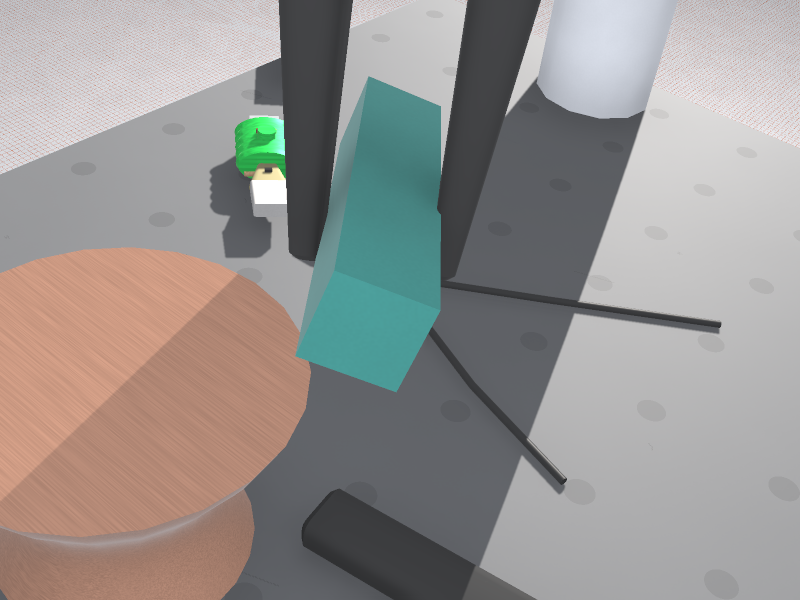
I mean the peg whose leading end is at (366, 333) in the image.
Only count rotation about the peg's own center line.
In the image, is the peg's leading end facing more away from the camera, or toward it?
Toward

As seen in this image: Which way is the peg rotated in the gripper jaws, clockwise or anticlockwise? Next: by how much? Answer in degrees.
Clockwise, 16.3 degrees

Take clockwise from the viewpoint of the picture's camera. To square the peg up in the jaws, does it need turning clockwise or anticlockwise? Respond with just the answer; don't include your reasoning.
Anticlockwise

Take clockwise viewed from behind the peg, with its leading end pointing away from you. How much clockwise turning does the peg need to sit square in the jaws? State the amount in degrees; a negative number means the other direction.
16.3

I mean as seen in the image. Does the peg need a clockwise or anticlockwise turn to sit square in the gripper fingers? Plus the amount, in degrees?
Anticlockwise, 16.3 degrees
